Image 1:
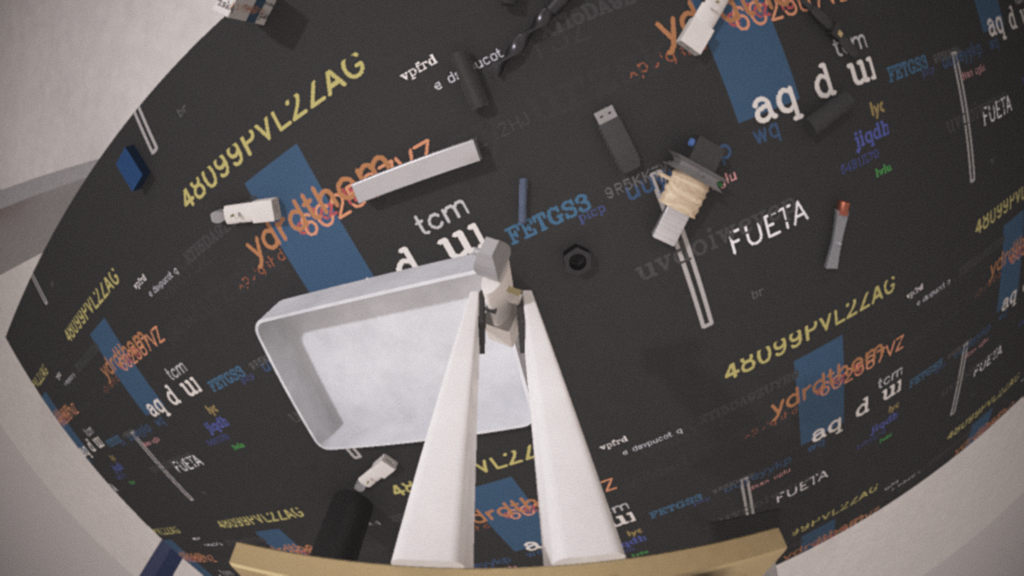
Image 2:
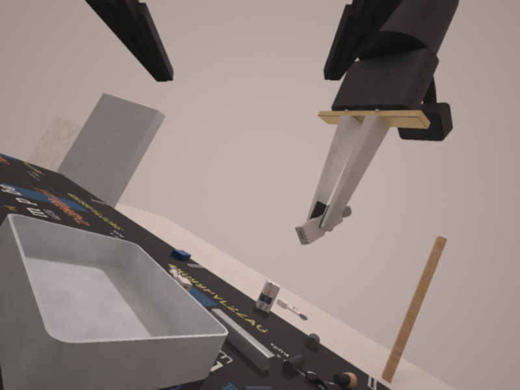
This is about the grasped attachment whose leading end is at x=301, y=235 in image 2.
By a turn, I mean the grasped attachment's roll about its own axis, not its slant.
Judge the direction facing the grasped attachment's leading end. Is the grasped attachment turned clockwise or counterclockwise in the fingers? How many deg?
24 degrees counterclockwise
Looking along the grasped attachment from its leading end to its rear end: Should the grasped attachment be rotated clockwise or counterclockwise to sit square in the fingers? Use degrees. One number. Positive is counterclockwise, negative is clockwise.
-24
